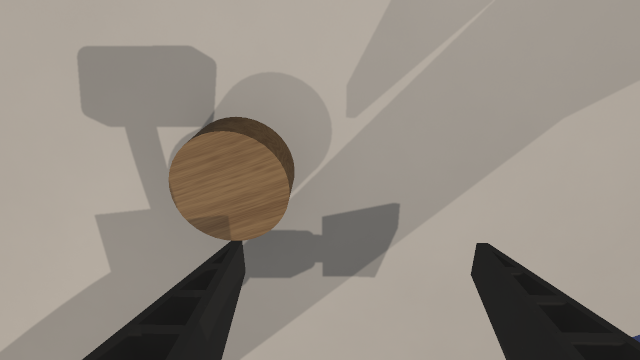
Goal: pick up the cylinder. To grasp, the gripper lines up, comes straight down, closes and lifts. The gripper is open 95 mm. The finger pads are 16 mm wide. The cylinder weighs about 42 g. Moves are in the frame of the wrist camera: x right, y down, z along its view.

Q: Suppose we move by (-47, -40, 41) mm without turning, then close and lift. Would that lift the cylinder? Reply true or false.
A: true
